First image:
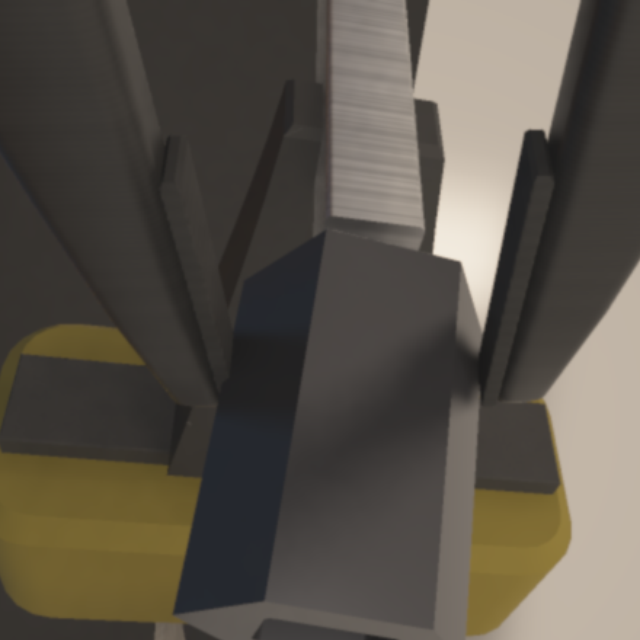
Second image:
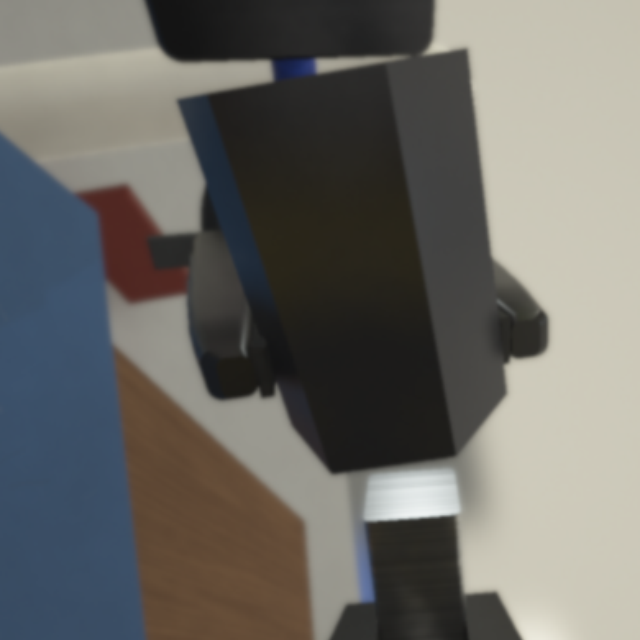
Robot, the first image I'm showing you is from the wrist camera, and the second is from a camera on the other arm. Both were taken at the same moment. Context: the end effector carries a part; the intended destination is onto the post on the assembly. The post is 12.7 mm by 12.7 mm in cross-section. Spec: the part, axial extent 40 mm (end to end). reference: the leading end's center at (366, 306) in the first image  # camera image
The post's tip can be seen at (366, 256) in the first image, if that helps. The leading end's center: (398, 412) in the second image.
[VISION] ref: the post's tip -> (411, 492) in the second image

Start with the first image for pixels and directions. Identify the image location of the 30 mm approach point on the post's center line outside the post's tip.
(372, 456)
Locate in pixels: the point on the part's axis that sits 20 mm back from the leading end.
(346, 458)
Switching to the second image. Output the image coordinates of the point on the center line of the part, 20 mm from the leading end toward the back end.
(365, 267)
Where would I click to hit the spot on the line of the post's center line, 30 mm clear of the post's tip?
(391, 272)
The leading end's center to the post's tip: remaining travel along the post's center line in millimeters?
11.0 mm
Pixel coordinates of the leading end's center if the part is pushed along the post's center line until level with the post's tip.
(405, 482)
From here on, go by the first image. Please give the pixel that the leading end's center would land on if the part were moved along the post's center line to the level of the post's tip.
(364, 239)
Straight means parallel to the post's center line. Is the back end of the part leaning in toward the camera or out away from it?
away
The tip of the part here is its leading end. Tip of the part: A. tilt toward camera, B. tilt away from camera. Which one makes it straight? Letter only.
B
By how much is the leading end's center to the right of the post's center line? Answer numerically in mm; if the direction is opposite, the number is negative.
-0.2
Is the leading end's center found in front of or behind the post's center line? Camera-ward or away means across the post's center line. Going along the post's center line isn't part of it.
In front
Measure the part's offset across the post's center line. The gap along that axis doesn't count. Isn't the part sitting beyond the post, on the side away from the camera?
No
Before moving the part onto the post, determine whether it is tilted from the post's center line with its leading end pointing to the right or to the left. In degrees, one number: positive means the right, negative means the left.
+8
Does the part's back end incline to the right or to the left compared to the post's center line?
Left
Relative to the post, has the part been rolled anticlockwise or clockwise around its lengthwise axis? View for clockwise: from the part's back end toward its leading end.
Clockwise
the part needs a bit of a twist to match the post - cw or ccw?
ccw
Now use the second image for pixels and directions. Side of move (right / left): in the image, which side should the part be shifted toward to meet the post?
Right
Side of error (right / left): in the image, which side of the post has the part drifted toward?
Left
